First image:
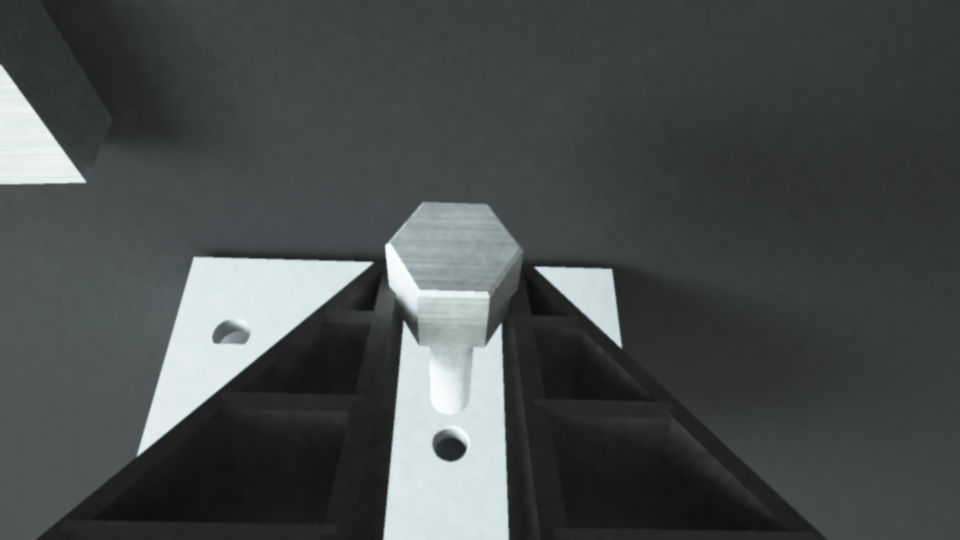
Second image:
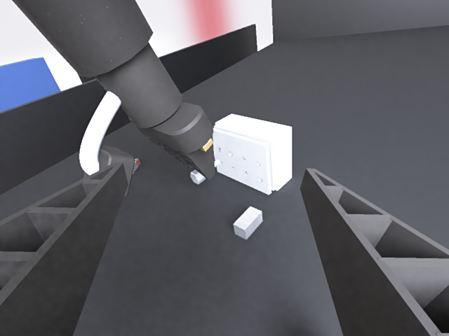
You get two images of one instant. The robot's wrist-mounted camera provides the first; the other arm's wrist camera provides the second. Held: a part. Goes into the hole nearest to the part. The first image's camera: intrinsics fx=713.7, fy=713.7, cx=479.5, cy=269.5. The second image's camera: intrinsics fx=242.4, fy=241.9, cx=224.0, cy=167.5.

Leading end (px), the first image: [450, 396]
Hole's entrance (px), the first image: [450, 443]
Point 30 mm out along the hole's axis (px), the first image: [452, 377]
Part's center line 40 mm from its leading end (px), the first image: [454, 255]
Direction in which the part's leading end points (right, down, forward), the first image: [-0.05, 0.60, 0.80]
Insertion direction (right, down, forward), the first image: [-0.04, 0.57, 0.82]
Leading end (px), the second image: [218, 161]
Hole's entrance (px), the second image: [230, 153]
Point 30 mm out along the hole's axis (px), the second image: [215, 164]
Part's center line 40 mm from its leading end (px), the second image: [195, 177]
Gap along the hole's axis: 24.0 mm
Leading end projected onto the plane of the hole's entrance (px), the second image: [230, 153]
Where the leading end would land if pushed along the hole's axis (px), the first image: [449, 447]
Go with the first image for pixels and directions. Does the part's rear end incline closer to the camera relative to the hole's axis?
No
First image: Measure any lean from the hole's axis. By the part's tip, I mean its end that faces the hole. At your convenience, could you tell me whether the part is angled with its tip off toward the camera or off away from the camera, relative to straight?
Toward
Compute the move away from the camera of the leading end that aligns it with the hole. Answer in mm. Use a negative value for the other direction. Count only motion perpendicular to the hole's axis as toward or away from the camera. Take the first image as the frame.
0.7
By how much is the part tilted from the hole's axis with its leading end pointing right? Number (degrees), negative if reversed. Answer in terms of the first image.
0
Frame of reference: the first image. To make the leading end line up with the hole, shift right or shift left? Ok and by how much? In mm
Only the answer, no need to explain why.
Right, 0.3 mm
